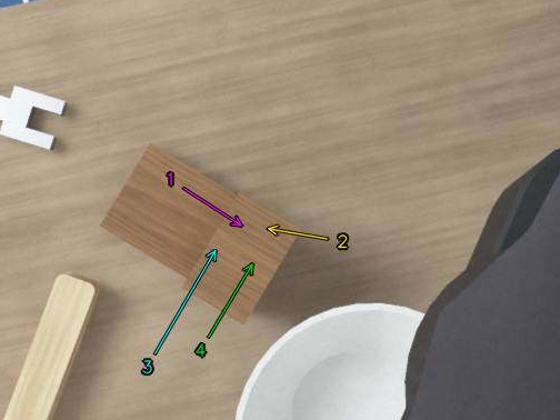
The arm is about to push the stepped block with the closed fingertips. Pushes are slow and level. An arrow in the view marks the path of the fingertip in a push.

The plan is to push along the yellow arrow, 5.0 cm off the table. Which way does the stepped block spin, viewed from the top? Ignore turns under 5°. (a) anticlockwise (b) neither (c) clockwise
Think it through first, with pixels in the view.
The push goes from (327, 238) to (268, 228).
In the view, it goes mostly left.
The center of mass is at (218, 241).
The push's line passes above the center of mass.
Pushing left, above the center of mass, turns it counterclockwise.
Answer: a
